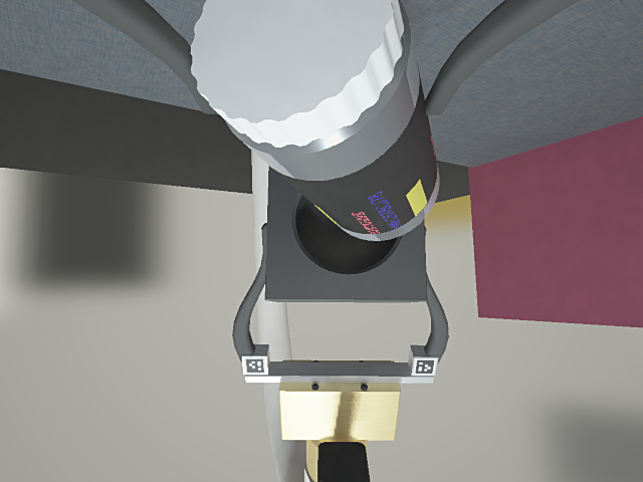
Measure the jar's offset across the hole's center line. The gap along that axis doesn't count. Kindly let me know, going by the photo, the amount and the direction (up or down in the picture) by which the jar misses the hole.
Up, 8.7 mm
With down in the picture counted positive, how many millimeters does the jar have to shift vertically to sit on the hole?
8.7 mm
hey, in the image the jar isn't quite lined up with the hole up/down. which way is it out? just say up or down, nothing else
up
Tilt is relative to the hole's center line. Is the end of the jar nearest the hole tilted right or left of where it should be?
right
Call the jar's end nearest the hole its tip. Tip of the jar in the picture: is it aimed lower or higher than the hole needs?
lower
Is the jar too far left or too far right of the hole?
right
